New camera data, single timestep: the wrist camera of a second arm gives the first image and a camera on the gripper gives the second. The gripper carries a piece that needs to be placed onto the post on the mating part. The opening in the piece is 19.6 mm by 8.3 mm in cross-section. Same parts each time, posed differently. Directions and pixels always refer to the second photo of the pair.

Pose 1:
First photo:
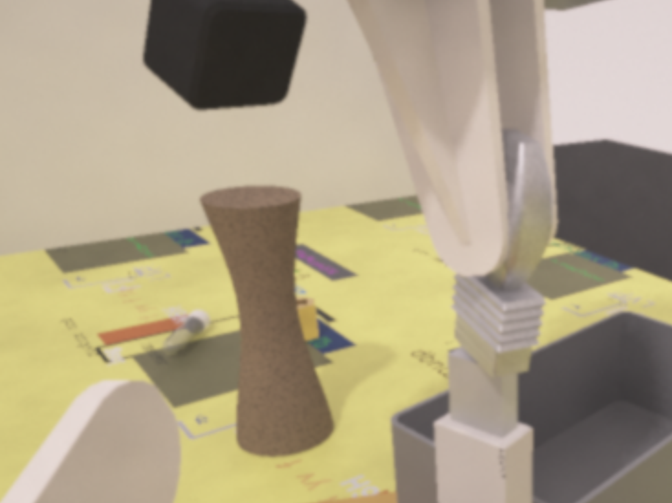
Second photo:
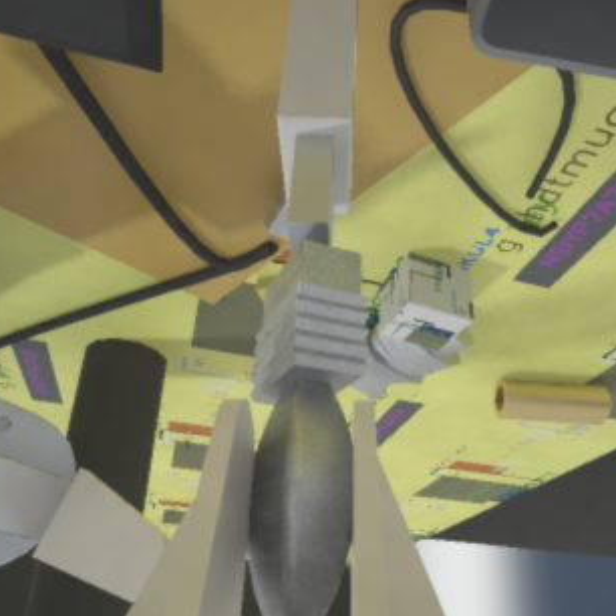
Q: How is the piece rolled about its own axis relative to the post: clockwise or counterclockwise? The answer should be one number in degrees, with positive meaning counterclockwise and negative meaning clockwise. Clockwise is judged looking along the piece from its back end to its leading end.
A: -23
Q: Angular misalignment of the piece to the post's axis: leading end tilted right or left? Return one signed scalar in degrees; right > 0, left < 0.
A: -1
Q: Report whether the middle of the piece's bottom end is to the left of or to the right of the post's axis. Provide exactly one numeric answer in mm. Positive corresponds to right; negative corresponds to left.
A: 0.3
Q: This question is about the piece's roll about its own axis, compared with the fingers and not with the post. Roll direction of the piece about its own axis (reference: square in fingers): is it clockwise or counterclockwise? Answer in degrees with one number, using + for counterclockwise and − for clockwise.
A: -23
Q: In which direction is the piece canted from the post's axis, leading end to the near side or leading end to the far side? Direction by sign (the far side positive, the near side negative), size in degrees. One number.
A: -8
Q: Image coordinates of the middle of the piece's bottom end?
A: (310, 274)
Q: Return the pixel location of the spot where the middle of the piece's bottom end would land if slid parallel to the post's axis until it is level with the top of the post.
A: (311, 265)

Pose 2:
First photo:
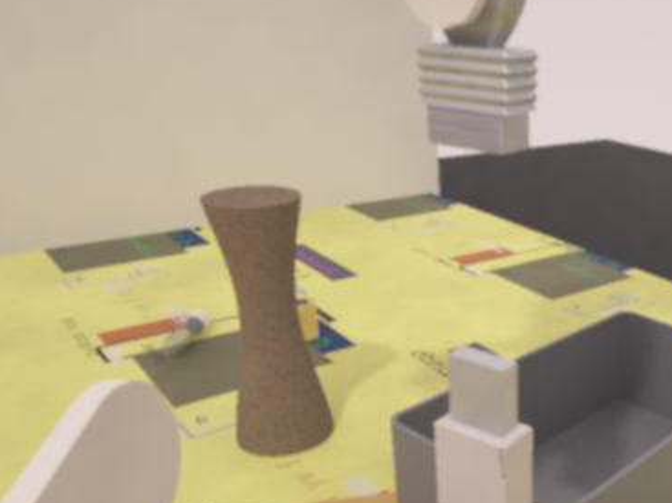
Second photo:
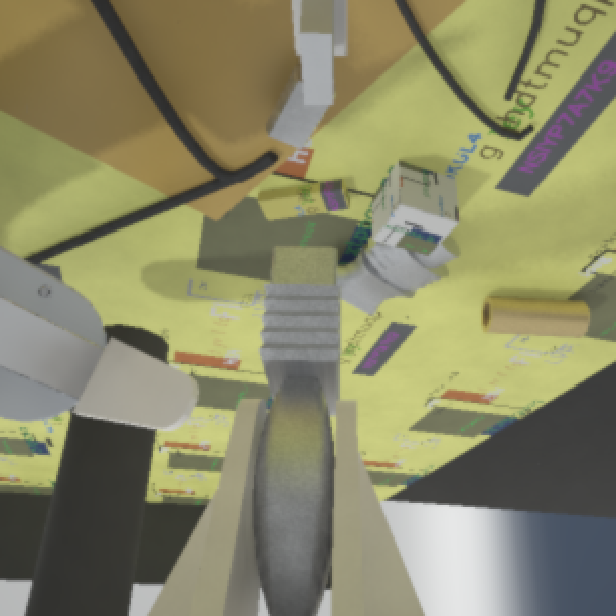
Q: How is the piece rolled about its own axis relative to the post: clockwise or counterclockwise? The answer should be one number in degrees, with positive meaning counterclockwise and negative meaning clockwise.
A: 0
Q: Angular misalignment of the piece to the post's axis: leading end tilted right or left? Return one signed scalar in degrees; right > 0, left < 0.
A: 0
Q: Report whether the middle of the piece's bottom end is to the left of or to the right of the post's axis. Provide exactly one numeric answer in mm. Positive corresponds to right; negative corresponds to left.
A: 0.0
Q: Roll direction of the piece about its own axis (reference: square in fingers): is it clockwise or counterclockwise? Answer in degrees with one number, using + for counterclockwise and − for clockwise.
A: 0
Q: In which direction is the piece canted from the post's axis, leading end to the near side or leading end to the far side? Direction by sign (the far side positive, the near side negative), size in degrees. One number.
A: 0
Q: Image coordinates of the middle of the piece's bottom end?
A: (308, 281)
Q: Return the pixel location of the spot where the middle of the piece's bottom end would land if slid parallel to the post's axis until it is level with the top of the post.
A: (317, 71)

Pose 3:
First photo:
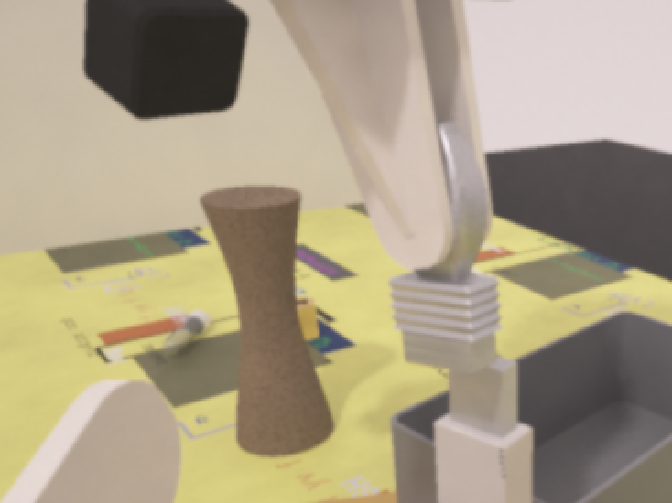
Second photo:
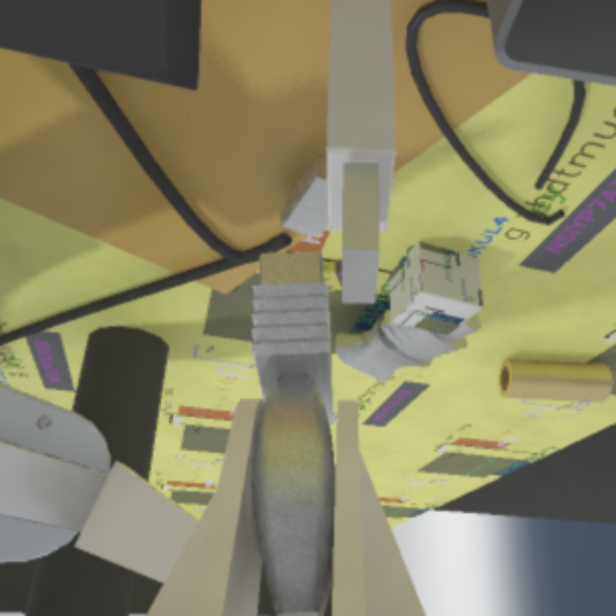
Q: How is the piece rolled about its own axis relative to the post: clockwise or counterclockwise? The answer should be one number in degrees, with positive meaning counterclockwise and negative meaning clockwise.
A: 0
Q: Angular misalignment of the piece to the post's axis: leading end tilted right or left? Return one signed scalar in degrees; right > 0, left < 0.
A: -3
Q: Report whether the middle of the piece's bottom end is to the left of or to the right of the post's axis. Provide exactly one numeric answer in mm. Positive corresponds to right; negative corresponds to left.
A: -12.2
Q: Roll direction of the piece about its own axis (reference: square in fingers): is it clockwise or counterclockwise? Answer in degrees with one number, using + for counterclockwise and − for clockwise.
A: 0
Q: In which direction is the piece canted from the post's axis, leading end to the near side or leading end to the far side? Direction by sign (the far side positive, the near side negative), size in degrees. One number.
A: 7
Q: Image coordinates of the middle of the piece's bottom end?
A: (295, 292)
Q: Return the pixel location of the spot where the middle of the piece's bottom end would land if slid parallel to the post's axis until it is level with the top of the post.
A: (296, 275)

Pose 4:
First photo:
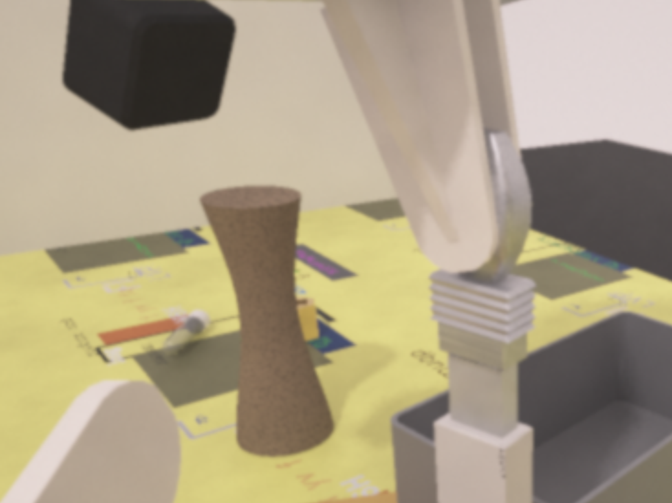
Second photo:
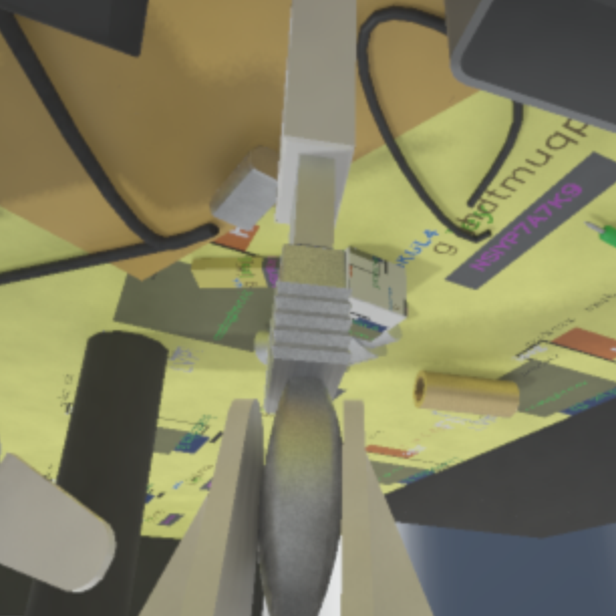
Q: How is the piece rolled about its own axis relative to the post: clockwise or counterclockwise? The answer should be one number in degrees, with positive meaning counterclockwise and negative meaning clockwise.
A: 0
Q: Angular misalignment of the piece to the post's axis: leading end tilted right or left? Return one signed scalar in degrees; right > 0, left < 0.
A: 0
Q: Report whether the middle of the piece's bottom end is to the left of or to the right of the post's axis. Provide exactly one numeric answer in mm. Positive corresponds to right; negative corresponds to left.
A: 0.0
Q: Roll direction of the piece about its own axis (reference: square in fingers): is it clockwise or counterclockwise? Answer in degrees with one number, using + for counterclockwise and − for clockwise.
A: -10
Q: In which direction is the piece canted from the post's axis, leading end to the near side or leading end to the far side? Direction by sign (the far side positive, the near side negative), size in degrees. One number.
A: 0
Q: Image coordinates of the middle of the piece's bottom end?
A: (307, 281)
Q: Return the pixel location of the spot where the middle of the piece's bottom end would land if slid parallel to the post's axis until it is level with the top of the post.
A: (307, 275)
